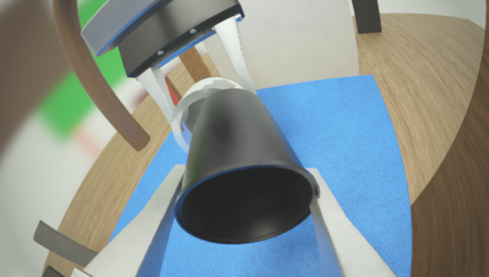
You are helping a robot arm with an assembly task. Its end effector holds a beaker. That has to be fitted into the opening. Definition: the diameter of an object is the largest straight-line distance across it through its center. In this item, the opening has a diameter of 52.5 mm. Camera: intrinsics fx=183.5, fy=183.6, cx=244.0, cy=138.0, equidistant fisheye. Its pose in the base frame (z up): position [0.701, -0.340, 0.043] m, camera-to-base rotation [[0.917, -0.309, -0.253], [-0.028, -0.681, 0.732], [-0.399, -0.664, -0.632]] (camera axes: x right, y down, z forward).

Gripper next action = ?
Tilt the beaker's tail end 6 degrees left and 2 degrees towards the camera, pivoting on its leading end. Shift the beaker 13.0 mm left and 12.6 mm away from the camera. Then guide it straight in.
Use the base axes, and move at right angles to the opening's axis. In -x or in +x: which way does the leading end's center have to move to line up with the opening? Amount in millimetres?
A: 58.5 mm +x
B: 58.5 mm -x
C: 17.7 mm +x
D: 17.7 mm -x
D
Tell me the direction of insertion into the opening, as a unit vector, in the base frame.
[-0.08, 0.98, -0.16]
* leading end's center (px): (232, 122)
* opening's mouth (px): (213, 129)
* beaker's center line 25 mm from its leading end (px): (236, 144)
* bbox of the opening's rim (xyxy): [180, 97, 248, 157]
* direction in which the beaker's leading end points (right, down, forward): [-0.14, -0.58, 0.80]
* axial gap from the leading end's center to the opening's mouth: 8.3 mm
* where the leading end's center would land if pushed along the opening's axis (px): (232, 117)
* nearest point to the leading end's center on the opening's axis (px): (212, 135)
